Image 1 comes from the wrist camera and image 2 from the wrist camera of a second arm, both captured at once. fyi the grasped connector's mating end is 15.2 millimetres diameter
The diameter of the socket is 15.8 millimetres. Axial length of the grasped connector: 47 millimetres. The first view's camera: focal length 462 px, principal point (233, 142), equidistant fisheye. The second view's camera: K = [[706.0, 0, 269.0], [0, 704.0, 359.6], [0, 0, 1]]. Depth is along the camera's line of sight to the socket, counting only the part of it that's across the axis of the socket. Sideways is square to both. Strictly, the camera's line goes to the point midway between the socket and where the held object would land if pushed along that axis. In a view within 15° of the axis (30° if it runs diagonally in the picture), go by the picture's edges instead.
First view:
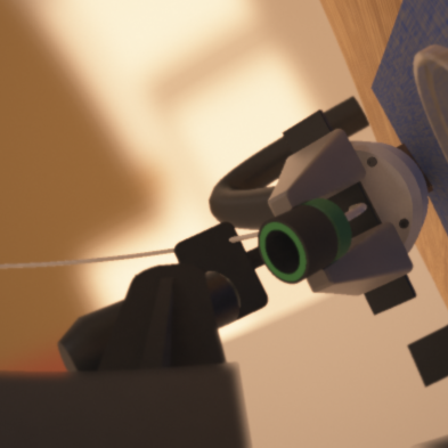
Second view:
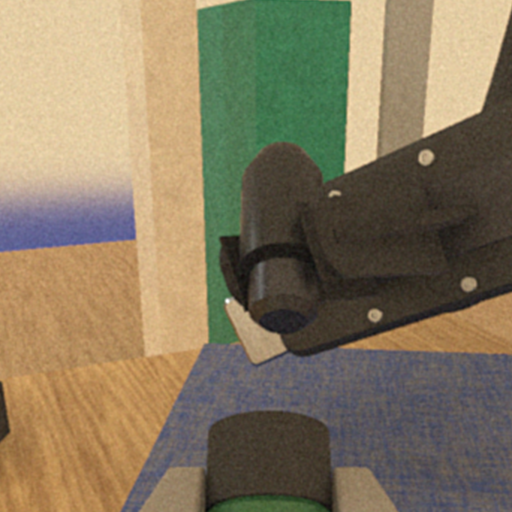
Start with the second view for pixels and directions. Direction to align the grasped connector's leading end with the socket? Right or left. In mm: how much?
left, 3.0 mm

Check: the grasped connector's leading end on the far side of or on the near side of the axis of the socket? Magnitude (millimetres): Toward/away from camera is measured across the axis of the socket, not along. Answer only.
far side, 7.1 mm
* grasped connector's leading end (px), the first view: (227, 293)
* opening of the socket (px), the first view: (281, 252)
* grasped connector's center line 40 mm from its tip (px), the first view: (97, 355)
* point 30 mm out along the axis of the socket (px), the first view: (209, 288)
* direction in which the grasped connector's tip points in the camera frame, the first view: [0.75, -0.21, 0.62]
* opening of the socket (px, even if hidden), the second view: (268, 435)
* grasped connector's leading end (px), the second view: (283, 322)
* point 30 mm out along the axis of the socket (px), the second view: (269, 302)
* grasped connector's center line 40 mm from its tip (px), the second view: (282, 183)
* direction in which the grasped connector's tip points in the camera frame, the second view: [0.00, 0.88, -0.48]
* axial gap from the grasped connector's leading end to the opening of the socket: 29.5 mm
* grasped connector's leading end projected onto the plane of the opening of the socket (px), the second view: (284, 448)
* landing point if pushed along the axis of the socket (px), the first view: (299, 255)
